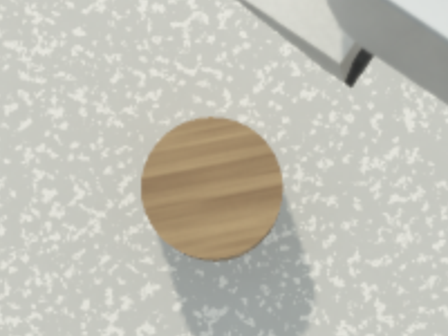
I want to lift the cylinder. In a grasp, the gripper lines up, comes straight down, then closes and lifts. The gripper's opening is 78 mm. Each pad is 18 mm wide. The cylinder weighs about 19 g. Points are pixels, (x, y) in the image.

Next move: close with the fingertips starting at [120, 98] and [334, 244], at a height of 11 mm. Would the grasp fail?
No
